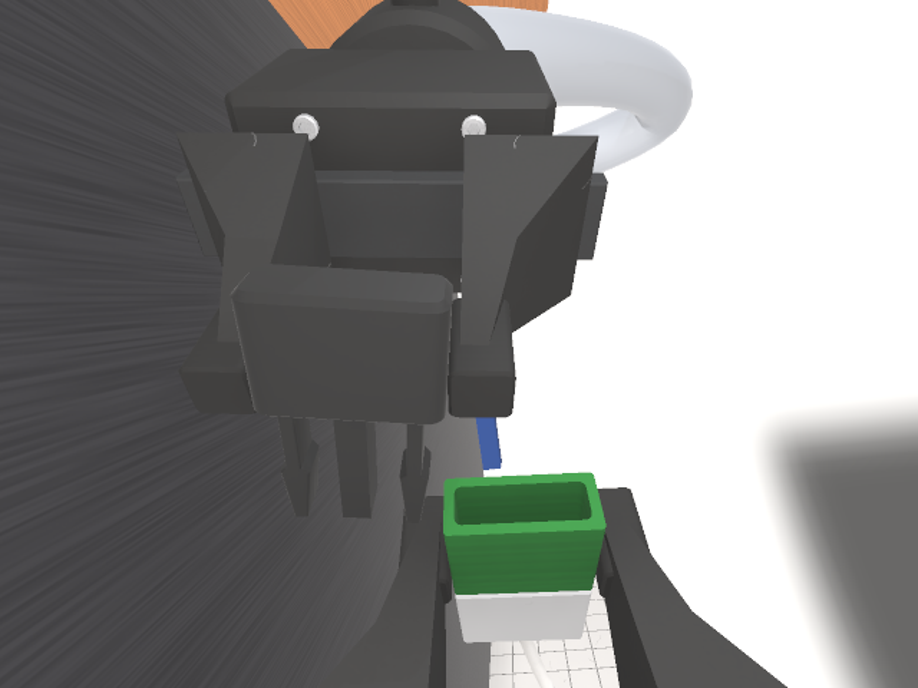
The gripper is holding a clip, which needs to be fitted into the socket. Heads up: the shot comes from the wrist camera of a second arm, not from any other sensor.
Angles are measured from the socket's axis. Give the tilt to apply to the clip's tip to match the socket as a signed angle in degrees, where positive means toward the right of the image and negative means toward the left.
+9°
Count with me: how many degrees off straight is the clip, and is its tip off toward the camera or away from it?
7 degrees, toward the camera.
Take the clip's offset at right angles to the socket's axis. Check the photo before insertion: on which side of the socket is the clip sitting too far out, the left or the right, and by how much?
The left, 27 mm
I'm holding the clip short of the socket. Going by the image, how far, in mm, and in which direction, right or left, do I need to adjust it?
27 mm, right
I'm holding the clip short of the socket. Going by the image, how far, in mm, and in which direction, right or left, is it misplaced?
27 mm, left
